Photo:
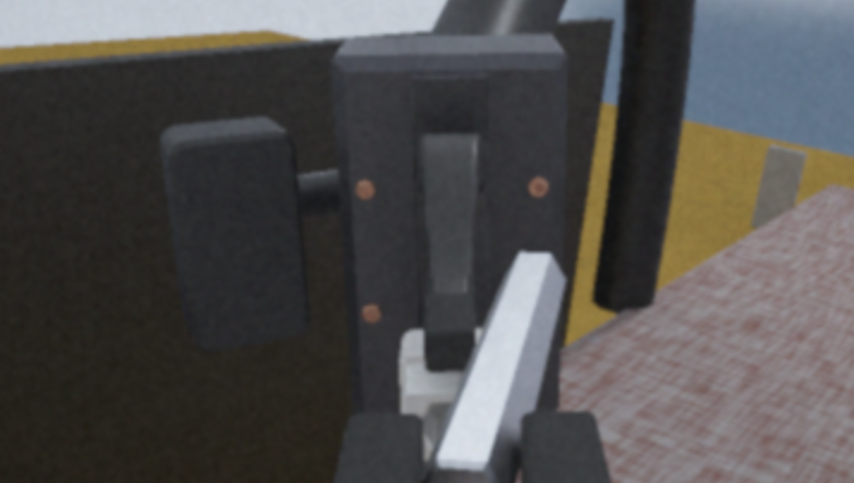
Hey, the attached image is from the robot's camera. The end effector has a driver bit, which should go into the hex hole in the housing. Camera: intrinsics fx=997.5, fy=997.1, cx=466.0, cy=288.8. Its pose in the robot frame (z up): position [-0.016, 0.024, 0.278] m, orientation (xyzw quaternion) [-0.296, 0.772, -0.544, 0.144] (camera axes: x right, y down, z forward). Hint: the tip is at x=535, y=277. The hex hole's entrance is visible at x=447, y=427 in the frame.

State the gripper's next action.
Swing the driver bit's tail end 10° right and 3° away from the camera, pivoting on its tip. Shift the driver bit 16 mm left and 30 mm away from the camera. Then guide it straight in.
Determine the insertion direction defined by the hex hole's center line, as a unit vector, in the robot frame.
[0.62, -0.78, 0.00]
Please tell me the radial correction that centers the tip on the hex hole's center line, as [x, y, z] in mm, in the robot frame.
[8.4, 6.7, -32.4]
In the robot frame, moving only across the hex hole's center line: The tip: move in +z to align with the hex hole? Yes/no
no
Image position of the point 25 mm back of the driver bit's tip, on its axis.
x=515, y=338
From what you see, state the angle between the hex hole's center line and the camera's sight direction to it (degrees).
30
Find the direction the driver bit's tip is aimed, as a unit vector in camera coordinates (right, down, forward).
[0.17, -0.34, 0.93]
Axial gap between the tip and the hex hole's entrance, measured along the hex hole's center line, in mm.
8 mm
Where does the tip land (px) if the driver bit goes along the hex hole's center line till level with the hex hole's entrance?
x=531, y=259
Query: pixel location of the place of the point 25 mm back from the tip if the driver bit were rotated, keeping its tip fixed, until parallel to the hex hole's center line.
x=549, y=345
